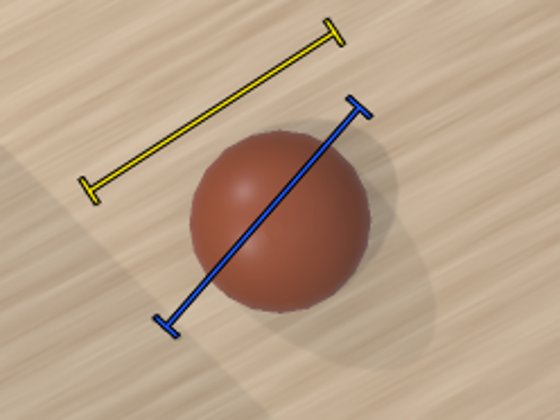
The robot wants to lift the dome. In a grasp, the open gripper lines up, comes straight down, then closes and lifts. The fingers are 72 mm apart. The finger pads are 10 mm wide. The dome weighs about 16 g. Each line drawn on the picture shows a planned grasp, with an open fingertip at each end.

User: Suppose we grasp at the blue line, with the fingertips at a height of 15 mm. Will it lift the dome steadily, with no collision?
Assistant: No
